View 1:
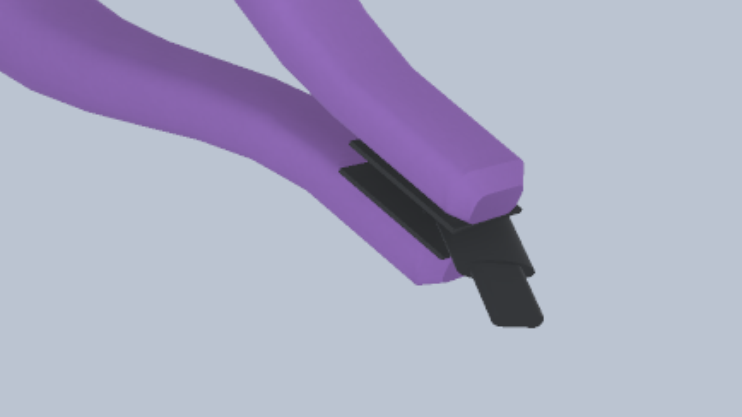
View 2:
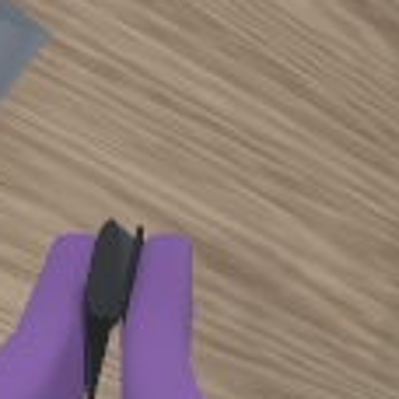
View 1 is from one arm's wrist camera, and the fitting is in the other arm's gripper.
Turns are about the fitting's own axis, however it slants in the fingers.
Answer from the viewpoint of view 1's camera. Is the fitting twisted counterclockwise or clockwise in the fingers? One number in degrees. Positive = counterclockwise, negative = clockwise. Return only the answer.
6.9

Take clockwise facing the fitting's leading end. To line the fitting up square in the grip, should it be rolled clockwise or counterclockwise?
clockwise
